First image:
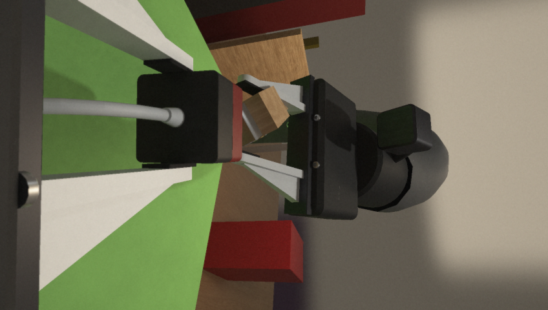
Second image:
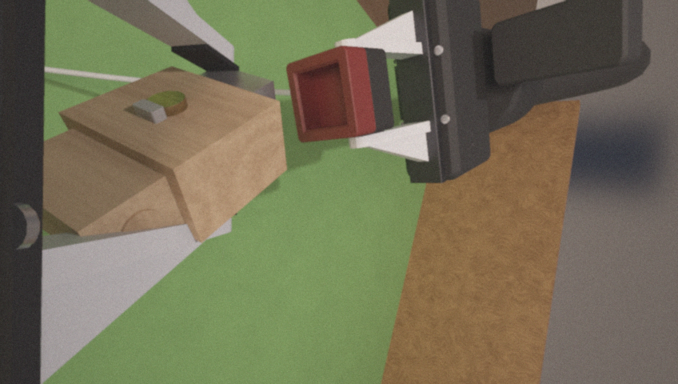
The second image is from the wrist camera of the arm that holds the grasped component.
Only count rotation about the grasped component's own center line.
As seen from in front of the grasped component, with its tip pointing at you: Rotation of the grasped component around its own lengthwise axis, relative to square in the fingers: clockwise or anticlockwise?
Anticlockwise
